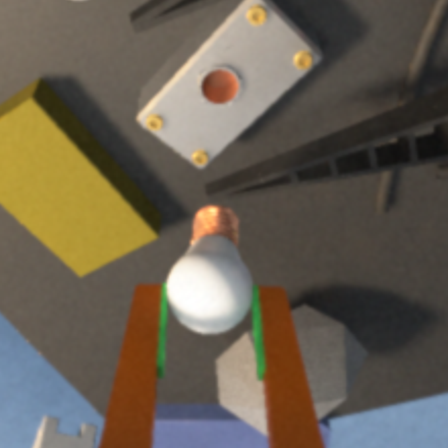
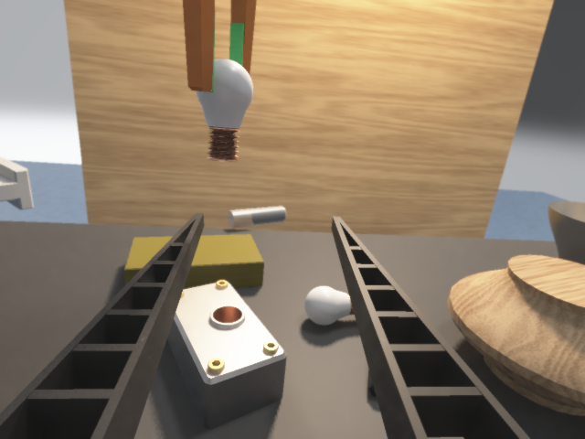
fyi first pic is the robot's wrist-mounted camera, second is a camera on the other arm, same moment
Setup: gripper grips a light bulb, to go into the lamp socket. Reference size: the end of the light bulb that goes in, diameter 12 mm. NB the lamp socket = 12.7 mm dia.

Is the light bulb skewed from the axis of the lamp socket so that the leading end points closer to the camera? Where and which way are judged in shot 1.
yes
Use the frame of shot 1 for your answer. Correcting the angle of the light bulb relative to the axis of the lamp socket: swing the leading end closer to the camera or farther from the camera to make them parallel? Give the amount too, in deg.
1.5° farther
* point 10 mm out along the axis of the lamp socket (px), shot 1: (220, 101)
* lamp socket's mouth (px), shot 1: (219, 87)
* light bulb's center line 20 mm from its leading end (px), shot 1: (211, 275)
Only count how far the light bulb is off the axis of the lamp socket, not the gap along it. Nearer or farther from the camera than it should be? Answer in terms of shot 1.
farther
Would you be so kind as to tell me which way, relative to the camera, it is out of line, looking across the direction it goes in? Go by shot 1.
Away from the camera
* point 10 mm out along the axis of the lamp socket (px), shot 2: (228, 294)
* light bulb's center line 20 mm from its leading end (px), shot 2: (224, 104)
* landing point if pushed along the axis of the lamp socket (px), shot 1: (213, 100)
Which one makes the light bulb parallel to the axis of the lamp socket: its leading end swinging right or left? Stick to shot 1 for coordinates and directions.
left
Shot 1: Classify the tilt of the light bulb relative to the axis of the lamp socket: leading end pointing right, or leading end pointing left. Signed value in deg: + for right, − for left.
+4.5
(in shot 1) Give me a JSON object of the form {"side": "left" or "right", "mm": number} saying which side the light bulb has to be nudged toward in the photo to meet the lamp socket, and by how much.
{"side": "right", "mm": 2}
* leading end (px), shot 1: (216, 221)
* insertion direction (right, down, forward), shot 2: [-0.09, 0.94, 0.33]
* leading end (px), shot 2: (222, 159)
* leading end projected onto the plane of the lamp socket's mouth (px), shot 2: (219, 309)
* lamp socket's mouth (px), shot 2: (227, 314)
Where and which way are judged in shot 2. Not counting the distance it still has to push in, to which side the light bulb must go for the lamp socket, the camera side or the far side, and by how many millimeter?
To the camera side, 4 mm.
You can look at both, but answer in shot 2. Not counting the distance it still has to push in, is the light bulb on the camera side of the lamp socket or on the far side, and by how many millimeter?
On the far side, 4 mm.
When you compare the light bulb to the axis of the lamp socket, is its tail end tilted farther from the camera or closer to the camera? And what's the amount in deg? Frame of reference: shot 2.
4.7° farther
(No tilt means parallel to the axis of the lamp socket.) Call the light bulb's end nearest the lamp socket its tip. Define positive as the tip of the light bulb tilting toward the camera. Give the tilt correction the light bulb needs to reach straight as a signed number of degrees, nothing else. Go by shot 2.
-4.7
